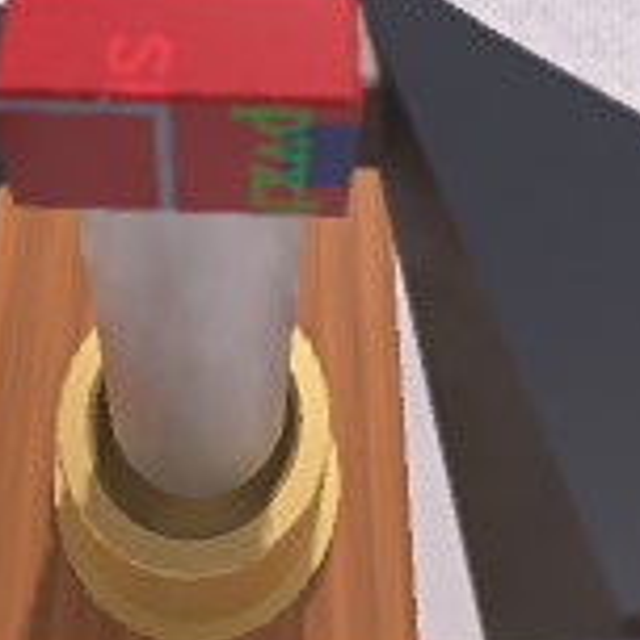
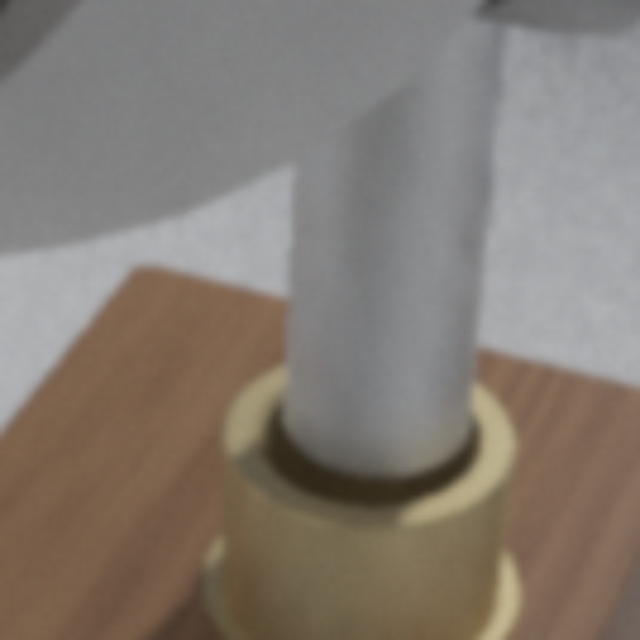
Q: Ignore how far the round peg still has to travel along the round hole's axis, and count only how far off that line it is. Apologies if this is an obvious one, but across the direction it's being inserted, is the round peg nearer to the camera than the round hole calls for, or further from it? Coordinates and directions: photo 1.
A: further

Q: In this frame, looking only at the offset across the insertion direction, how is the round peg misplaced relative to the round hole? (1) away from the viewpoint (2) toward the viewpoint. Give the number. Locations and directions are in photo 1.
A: 1

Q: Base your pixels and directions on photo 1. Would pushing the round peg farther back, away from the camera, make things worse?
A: Yes
